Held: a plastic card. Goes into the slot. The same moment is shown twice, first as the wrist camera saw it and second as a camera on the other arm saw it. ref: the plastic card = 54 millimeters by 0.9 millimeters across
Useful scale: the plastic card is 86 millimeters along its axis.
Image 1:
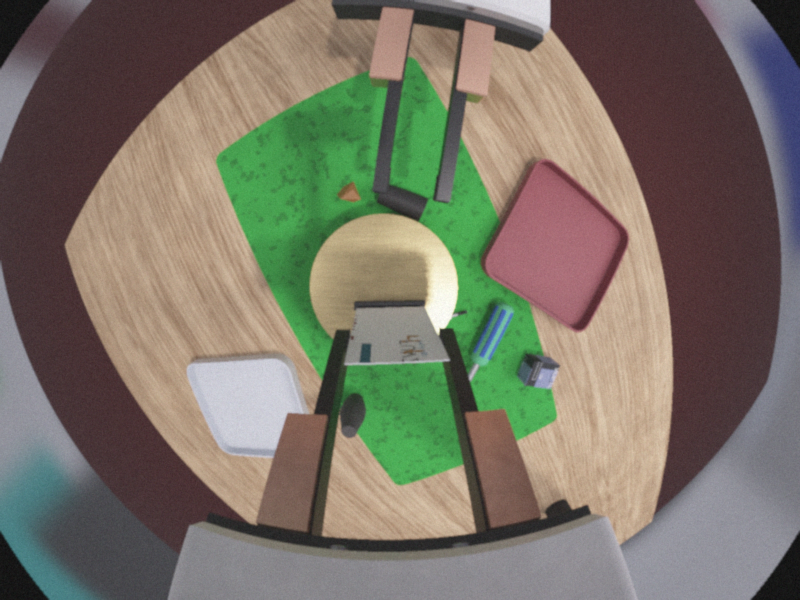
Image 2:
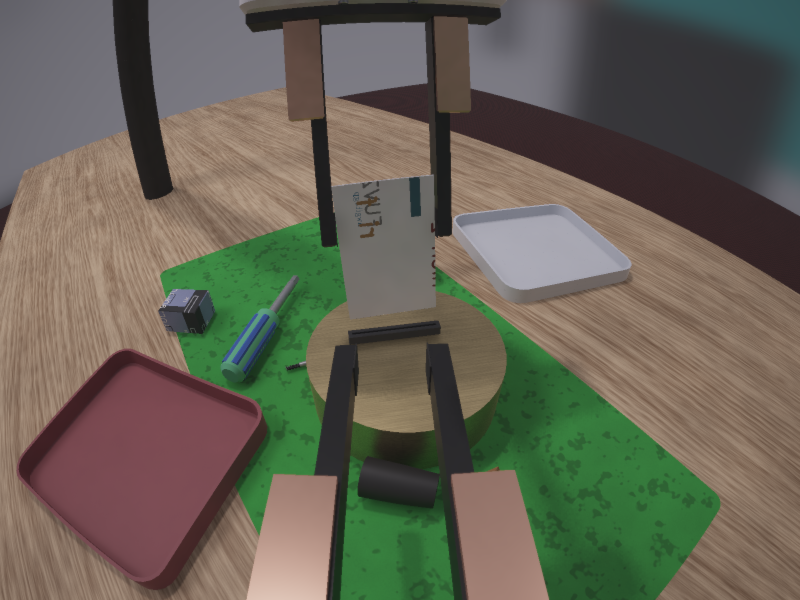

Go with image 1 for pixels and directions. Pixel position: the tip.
(390, 308)
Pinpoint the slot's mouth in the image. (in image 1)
(389, 306)
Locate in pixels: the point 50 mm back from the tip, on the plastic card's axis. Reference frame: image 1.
(394, 334)
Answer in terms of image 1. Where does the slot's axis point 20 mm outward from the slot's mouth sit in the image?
(389, 312)
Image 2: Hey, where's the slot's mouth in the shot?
(394, 328)
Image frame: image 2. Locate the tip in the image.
(393, 313)
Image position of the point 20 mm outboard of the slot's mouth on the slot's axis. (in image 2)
(394, 304)
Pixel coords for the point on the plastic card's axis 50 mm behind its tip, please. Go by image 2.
(387, 240)
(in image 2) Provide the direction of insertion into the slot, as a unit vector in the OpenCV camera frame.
[0.00, 0.78, 0.63]
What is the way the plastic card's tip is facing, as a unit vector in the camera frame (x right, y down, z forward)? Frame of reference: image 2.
[0.05, 0.82, 0.57]
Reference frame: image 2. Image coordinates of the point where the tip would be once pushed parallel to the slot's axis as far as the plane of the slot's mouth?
(393, 331)
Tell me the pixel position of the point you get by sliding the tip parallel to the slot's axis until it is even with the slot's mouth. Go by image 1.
(391, 303)
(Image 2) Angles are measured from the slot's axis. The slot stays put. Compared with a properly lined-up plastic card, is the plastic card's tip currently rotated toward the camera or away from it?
The tip is rotated 4° toward the camera.
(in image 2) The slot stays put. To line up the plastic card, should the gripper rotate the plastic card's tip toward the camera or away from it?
Rotate the tip 4° away from the camera.
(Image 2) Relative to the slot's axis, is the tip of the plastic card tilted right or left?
Right
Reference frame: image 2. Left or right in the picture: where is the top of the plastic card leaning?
Left
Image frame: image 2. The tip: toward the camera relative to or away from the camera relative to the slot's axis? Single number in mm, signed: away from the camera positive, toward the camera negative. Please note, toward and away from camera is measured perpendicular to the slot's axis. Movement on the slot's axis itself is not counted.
-3
